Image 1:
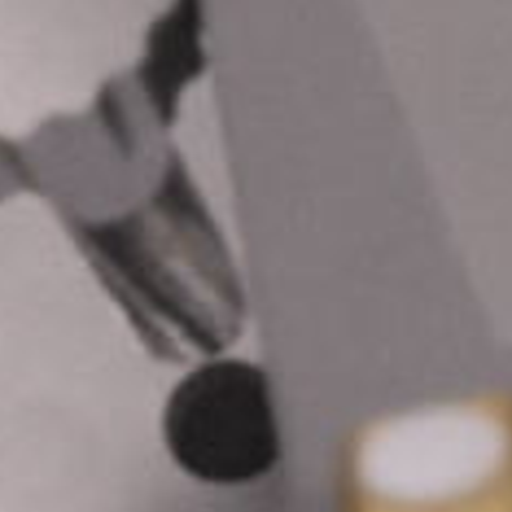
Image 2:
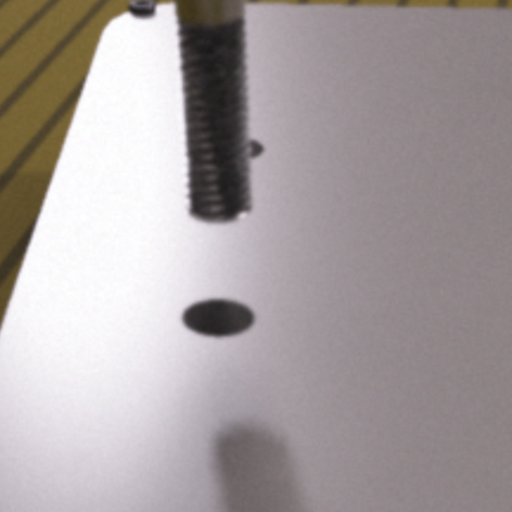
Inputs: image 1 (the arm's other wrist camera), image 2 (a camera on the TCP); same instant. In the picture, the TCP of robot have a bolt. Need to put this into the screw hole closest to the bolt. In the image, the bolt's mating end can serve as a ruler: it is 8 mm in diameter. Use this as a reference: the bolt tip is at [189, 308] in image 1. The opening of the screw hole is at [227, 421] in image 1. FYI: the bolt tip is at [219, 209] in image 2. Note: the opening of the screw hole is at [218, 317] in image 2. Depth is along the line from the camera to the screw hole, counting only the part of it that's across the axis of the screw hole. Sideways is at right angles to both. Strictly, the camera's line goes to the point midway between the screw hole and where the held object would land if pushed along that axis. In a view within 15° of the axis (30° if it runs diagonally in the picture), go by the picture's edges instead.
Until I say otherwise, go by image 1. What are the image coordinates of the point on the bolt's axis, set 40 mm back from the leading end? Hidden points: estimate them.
[28, 31]
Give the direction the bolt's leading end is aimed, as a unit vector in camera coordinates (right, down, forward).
[0.25, 0.43, 0.87]
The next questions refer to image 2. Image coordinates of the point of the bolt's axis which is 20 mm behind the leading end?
[211, 46]
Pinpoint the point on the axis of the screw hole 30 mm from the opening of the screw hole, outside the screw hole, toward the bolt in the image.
[219, 78]
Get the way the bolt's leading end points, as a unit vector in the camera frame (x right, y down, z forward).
[0.05, 0.91, 0.40]
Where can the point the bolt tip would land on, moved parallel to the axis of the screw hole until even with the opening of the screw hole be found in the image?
[218, 303]
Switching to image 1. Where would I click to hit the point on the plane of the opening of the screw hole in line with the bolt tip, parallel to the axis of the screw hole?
[217, 375]
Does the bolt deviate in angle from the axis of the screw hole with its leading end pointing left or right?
Right
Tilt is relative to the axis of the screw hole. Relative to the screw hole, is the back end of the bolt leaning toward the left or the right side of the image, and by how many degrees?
Toward the left side, 3 degrees
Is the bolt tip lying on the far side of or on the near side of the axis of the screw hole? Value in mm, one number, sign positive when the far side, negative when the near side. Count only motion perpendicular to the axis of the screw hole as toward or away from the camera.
3.2
